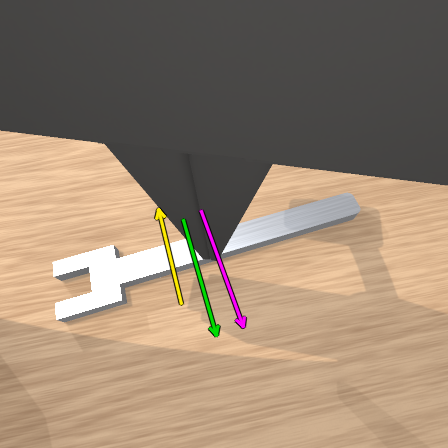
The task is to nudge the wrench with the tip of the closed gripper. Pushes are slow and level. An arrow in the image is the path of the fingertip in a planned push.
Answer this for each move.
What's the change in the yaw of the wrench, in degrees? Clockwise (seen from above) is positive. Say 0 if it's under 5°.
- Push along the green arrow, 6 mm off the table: -29
